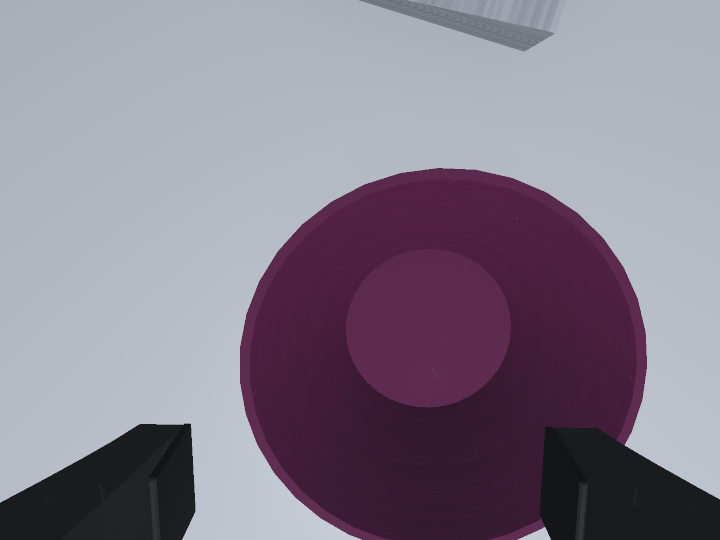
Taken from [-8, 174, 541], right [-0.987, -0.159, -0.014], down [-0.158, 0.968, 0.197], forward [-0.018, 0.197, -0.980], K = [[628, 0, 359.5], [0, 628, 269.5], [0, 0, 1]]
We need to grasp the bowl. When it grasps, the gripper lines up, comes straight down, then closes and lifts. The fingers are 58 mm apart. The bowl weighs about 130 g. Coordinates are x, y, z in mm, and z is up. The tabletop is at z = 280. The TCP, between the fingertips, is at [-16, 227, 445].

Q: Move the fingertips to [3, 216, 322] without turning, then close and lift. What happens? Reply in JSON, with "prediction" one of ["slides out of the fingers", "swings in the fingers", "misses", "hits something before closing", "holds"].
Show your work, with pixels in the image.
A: Open fingertips: [238, 256] and [401, 257]
Their height above the table: 42 mm
Way in: clear.
The fingers overlap it by 14 mm from their tips.
Width at the pads: 29 mm
Once gripped, the pads press on it about 25° from head-on.
Weight: about 130 g
Center of mass: [433, 345], 64 mm horizontally from the middle of where it's gripped
That's more twist than the pads can resist.
Answer: {"prediction": "swings in the fingers"}

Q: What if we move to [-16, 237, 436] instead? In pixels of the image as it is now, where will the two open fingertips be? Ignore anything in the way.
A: [198, 493] and [514, 496]

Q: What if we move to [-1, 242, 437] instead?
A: [116, 508] and [433, 511]
